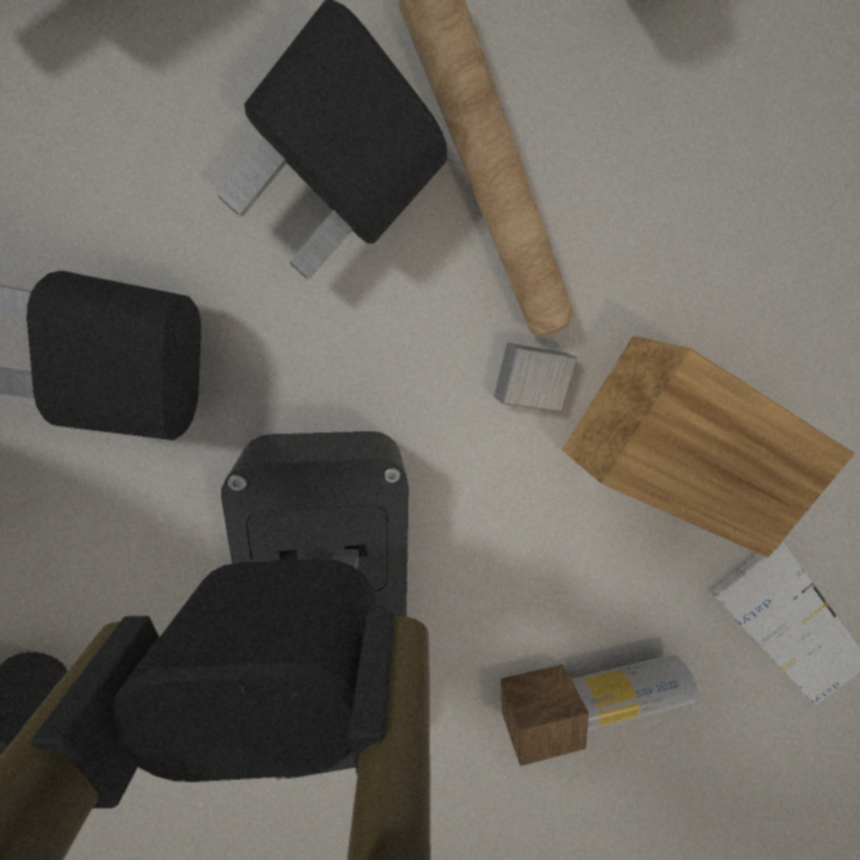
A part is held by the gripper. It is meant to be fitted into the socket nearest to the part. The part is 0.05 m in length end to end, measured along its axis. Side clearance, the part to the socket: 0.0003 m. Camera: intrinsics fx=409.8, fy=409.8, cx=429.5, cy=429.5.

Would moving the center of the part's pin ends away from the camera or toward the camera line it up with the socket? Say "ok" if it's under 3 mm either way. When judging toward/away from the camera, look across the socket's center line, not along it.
Away

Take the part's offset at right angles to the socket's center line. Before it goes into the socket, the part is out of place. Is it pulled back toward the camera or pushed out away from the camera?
Pulled back

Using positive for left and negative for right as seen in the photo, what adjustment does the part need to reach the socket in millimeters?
-3.6 mm

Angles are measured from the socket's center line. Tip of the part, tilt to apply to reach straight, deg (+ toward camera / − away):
2°

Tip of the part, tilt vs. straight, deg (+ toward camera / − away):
-2°

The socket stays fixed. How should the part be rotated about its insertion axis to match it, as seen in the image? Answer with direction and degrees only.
clockwise 3 degrees

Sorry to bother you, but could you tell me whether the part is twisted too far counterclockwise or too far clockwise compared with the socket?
Counterclockwise

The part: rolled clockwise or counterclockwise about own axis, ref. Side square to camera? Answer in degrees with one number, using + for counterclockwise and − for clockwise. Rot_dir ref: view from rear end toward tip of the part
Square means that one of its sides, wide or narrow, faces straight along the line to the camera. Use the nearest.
25

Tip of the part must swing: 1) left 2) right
1

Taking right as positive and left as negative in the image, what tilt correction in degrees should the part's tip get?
-8°
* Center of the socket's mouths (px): (321, 554)
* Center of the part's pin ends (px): (308, 556)
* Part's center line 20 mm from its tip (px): (288, 606)
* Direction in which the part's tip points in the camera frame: [-0.04, -0.30, 0.95]
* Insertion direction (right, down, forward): [-0.17, -0.35, 0.92]
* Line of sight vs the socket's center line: 37°
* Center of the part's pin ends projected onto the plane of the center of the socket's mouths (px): (313, 526)
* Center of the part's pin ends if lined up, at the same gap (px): (317, 586)
